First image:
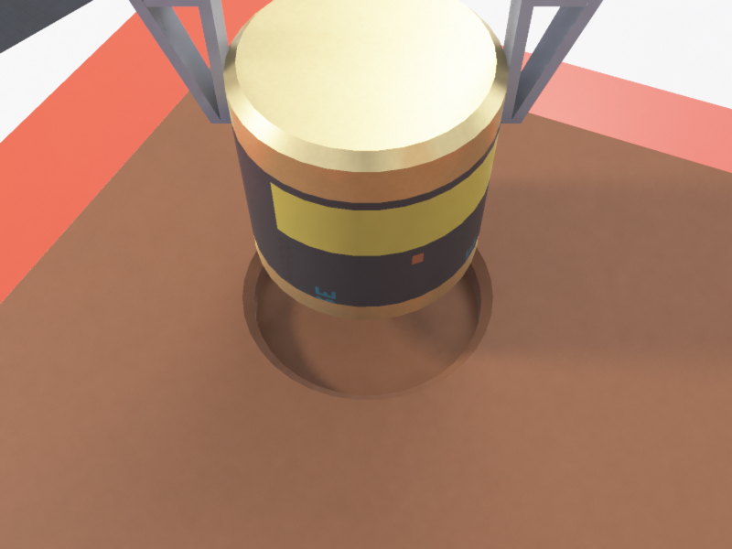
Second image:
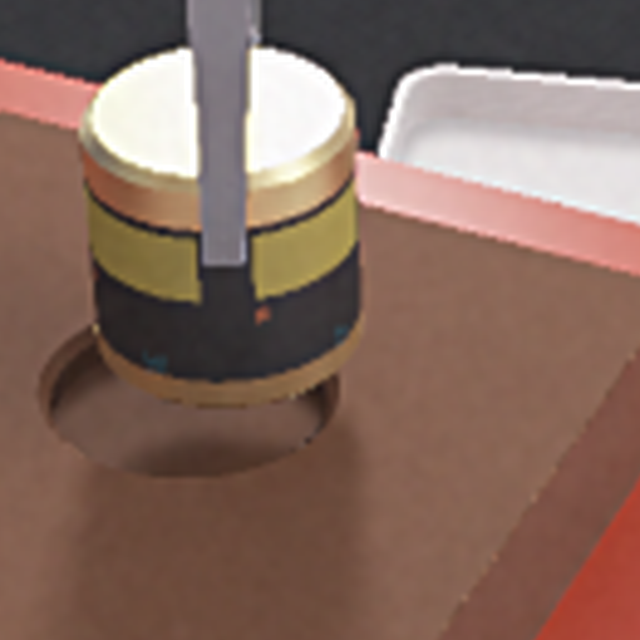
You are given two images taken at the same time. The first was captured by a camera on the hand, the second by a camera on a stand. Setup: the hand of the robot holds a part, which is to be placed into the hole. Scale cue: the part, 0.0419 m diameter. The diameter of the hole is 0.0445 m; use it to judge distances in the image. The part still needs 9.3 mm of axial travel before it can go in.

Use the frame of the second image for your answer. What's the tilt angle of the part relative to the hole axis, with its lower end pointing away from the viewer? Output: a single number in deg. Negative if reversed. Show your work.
If it were straight, the part would be seen about 55° from end-on
It's seen about 56° from end-on
Its back end leans 56 - 55 = 1° away from the viewer, so its lower end points toward the viewer
Final answer: -1

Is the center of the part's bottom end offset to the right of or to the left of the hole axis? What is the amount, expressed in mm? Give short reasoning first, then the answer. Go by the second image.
Lower end at (230, 338), hole at (189, 387)
Gap along the axis ≈ 9.3 mm
Pushed straight in, it lands at (231, 386)
Its miss has a component of 42.5 px to the right
Scale that way ≈ 6.25 px/mm
Offset = 42.5 / 6.25 = 6.8 mm
Final answer: 6.8 mm right

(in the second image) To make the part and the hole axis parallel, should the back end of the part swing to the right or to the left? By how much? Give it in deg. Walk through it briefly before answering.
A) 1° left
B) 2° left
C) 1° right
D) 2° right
Lower end at (230, 338)
10 mm back along its center line: (227, 286)
If it were straight, that would be at (230, 286)
The difference has a component of 2.5 px to the left
At about 6.38 px/mm, that's 2.5 / 6.38 = 0.4 mm
Its back end leans asin(0.4 / 10) = 2° that way, so its lower end points to the right
Final answer: D
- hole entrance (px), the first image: (367, 288)
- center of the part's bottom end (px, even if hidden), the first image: (366, 230)
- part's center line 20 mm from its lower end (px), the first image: (366, 158)
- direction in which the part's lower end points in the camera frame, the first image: [0.00, 0.56, 0.83]
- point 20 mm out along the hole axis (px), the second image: (186, 283)
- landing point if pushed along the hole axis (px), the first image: (366, 260)
